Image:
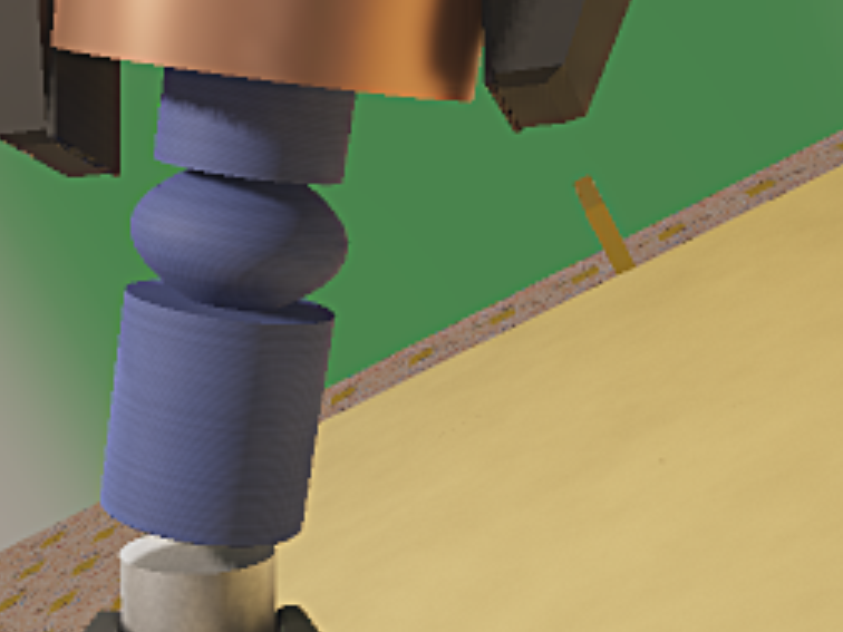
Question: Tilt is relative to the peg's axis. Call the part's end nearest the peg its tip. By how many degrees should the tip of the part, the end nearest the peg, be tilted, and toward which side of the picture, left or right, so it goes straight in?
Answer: 9° to the right
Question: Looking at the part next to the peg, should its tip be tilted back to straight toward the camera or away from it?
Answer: Its tip should be tilted back toward the camera.
